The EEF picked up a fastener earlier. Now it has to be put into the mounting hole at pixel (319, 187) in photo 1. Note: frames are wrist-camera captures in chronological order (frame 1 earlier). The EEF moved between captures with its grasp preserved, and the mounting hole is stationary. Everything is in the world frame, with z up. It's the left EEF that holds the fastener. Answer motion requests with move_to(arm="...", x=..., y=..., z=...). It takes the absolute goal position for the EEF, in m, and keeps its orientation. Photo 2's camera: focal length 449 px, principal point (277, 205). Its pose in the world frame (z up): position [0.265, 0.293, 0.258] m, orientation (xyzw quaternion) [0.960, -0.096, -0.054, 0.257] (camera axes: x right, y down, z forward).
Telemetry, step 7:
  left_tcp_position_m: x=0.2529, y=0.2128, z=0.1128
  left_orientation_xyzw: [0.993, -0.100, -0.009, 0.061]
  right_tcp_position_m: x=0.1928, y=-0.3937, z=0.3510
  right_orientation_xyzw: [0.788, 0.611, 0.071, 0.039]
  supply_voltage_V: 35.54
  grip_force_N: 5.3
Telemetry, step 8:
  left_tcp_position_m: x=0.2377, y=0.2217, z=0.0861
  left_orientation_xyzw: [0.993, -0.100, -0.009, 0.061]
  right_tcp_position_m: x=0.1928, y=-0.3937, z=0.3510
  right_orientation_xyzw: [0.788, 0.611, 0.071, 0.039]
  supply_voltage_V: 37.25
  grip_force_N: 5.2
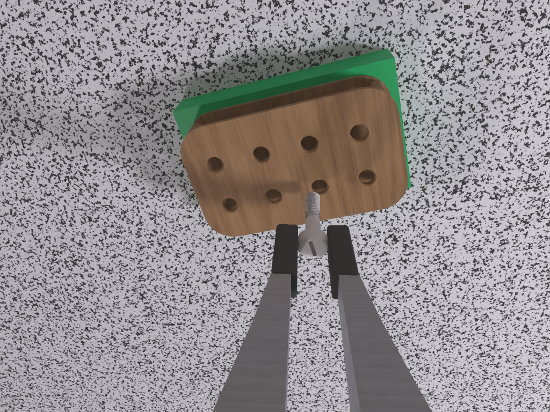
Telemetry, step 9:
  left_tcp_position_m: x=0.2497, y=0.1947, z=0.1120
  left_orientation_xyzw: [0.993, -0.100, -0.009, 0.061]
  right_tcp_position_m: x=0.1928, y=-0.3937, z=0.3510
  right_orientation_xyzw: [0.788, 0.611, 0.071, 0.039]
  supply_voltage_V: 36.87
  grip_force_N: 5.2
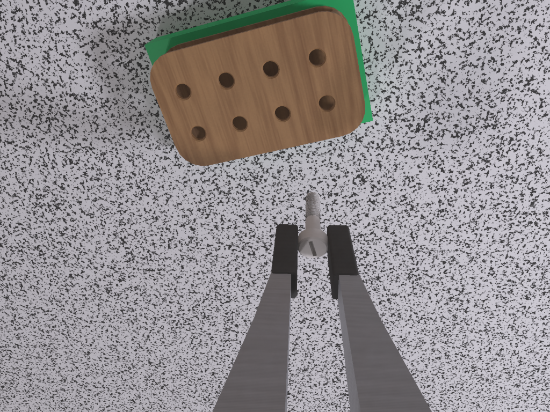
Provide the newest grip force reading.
5.2 N

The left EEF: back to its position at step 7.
move_to(arm="left", x=0.2529, y=0.2128, z=0.1128)

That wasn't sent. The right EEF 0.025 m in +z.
move_to(arm="right", x=0.1928, y=-0.3937, z=0.3760)
